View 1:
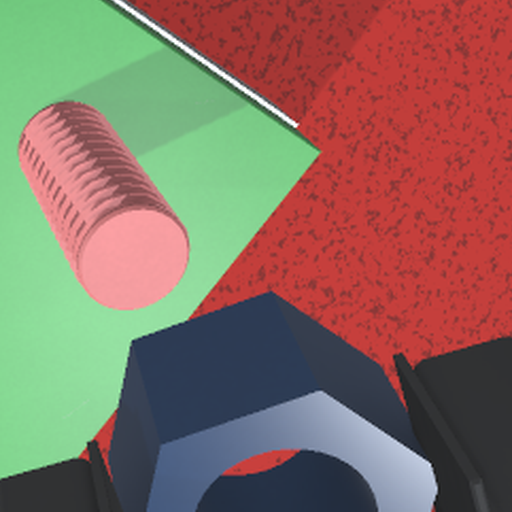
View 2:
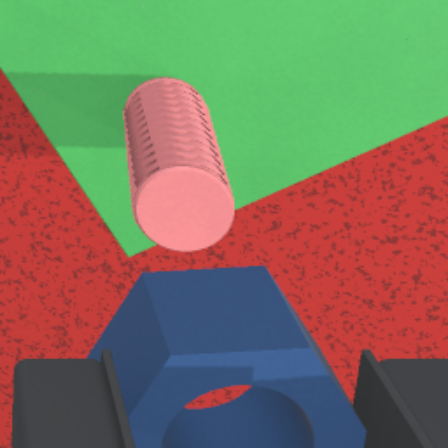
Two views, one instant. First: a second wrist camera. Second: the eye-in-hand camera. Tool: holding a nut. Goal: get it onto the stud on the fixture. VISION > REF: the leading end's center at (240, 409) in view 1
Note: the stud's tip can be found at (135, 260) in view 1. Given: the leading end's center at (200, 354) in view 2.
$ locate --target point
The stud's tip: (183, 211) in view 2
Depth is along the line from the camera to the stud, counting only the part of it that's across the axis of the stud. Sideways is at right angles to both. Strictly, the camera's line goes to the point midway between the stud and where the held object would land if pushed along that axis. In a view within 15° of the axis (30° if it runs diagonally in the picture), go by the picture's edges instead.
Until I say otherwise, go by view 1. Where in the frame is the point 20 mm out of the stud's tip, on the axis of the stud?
(197, 362)

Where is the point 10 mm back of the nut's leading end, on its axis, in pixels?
(272, 490)

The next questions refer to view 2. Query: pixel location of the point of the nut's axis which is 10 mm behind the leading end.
(226, 420)

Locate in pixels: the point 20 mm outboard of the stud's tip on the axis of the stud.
(200, 298)

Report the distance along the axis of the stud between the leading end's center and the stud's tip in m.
0.029 m

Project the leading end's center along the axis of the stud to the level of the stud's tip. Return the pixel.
(176, 216)

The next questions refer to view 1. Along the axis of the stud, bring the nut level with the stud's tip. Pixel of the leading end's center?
(140, 250)

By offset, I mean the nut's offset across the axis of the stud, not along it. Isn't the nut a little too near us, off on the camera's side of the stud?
Yes

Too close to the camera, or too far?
Too close.

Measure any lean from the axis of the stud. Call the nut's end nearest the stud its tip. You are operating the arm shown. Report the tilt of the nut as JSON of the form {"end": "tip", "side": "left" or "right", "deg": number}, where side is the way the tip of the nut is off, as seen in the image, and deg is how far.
{"end": "tip", "side": "right", "deg": 9}

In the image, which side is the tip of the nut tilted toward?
Right

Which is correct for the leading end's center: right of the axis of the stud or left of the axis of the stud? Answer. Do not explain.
right

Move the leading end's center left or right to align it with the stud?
left
